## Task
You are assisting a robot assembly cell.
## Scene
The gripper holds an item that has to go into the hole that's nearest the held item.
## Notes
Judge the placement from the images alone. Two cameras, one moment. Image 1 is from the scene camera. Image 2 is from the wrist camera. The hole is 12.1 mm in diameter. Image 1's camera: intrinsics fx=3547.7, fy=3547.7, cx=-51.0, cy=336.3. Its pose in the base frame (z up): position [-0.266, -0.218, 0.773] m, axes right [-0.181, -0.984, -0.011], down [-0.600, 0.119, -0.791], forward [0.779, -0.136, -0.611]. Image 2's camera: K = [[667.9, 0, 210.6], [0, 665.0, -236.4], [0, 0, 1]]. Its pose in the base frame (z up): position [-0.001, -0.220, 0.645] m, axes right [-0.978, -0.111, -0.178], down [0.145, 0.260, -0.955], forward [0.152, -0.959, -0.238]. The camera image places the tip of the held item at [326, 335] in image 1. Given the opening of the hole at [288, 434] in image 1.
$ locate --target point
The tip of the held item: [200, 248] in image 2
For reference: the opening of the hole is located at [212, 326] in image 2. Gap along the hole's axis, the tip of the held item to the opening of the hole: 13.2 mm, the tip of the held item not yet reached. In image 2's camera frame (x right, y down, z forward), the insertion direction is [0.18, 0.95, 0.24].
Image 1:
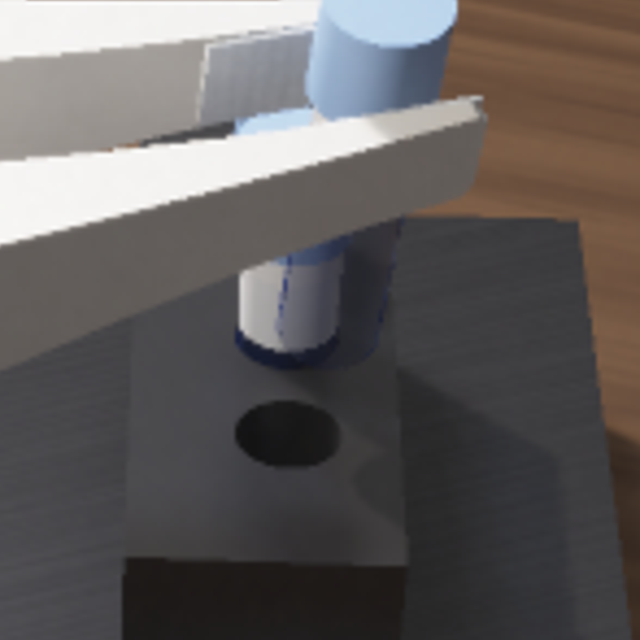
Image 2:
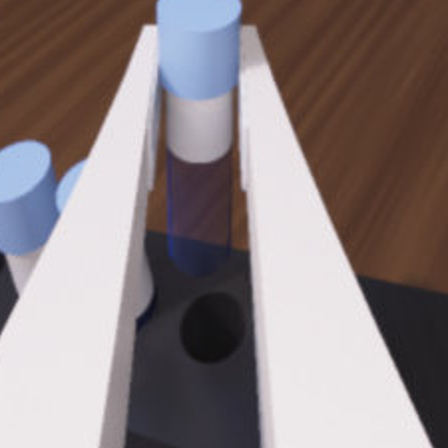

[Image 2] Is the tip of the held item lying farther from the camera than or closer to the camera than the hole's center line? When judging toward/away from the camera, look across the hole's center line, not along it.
Farther
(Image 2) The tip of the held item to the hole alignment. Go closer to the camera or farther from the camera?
Closer
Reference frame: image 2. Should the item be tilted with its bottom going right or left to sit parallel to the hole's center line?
Right
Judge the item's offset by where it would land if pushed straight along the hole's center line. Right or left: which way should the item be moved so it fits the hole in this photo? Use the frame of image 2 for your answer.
left
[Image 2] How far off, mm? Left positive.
-1 mm
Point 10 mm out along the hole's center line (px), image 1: [292, 364]
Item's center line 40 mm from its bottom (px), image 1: [375, 71]
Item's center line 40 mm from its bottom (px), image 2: [199, 57]
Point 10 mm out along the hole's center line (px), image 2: [202, 283]
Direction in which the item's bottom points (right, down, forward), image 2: [0.00, 0.97, 0.24]
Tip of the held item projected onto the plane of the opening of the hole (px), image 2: [213, 304]
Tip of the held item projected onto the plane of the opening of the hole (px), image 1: [320, 428]
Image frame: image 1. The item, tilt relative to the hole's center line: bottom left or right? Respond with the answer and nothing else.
Left
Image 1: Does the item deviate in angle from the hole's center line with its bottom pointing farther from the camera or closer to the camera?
Farther
